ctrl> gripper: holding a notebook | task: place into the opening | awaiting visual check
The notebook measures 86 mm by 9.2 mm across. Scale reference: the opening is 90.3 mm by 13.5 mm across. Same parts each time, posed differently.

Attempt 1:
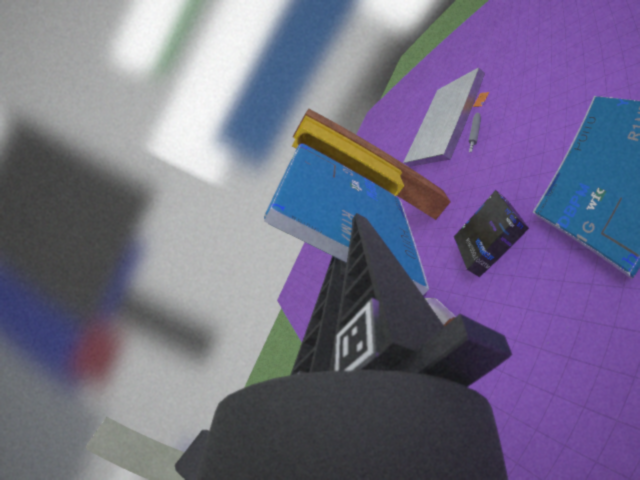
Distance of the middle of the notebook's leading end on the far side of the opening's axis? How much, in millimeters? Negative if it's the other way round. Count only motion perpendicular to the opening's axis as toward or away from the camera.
0
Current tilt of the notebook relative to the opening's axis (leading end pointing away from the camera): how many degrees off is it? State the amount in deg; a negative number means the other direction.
0
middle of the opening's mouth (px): (349,165)
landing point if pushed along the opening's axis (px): (349,165)

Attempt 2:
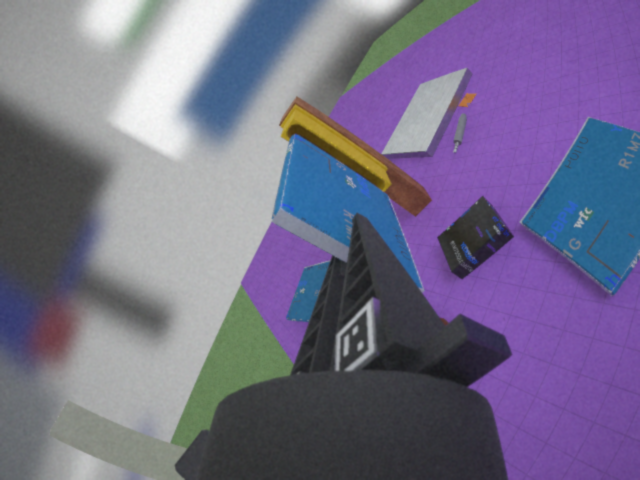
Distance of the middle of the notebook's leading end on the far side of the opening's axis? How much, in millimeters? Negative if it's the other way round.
0
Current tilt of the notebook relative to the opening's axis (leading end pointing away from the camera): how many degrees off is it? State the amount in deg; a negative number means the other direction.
0
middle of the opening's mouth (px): (338,160)
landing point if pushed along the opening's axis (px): (339,160)

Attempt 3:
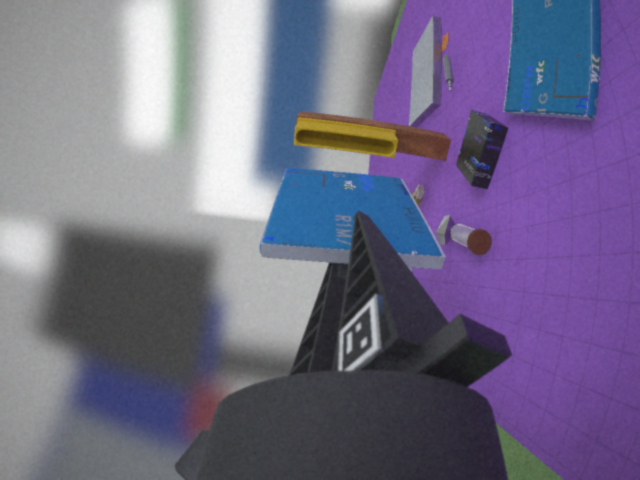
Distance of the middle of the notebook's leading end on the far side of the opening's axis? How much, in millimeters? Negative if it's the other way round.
+9
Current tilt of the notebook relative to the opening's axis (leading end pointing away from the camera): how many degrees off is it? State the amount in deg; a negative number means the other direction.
+1
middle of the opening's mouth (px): (345,142)
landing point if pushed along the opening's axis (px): (343,151)

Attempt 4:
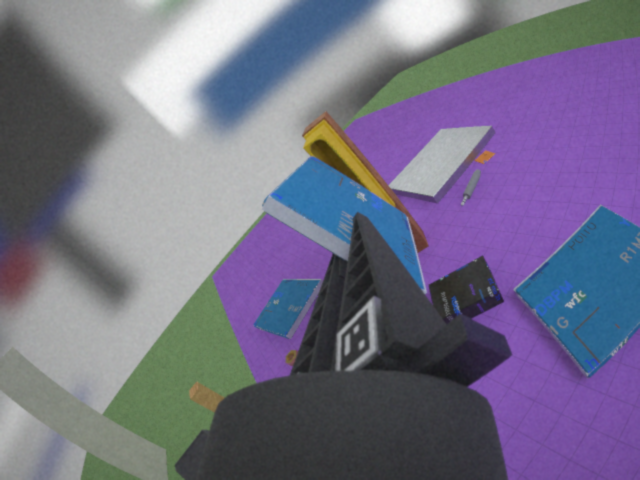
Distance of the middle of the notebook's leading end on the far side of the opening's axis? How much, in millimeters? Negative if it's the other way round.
0
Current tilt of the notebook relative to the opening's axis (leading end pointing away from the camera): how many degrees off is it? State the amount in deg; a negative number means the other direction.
+9
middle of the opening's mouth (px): (353,187)
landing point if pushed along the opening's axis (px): (357,186)

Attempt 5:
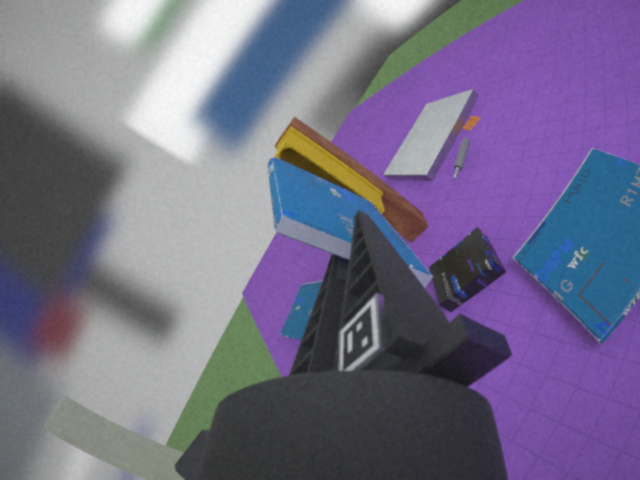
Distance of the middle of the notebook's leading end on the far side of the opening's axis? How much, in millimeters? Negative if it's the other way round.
-4
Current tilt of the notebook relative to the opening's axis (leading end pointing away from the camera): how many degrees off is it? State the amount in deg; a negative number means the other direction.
+6
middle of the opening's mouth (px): (331,186)
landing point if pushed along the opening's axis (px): (322,180)

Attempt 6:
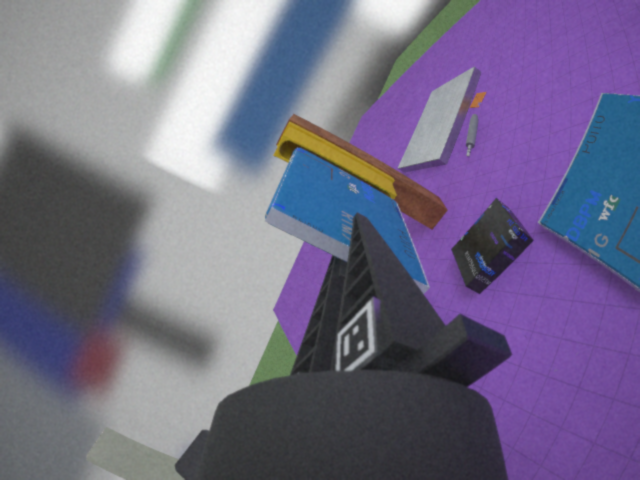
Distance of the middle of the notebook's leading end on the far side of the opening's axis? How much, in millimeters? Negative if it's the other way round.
+3
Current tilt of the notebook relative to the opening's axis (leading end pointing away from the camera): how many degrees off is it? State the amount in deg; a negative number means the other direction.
+1
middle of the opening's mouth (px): (336,175)
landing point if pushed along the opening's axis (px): (346,179)

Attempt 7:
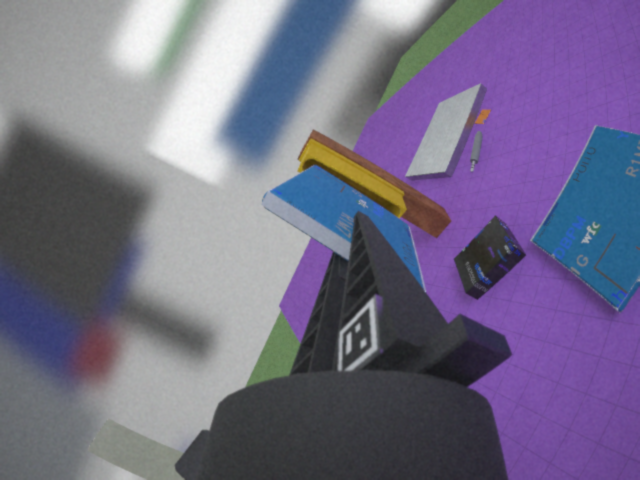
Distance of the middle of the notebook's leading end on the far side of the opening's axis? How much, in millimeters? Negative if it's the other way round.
-2
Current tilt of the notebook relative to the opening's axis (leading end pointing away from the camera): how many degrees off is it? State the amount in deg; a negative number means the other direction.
+14
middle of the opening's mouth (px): (353,190)
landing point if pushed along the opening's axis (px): (358,188)

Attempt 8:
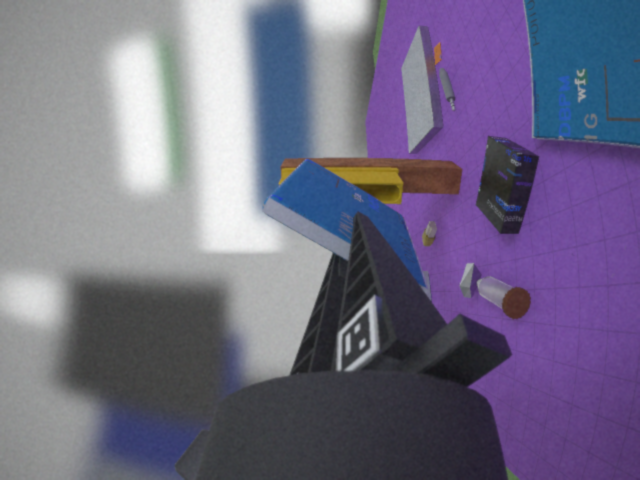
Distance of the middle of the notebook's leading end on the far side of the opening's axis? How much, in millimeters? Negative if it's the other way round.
-2
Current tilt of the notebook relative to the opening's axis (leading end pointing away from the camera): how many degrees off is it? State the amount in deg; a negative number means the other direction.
+5
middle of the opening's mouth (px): (341,193)
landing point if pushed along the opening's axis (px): (353,189)
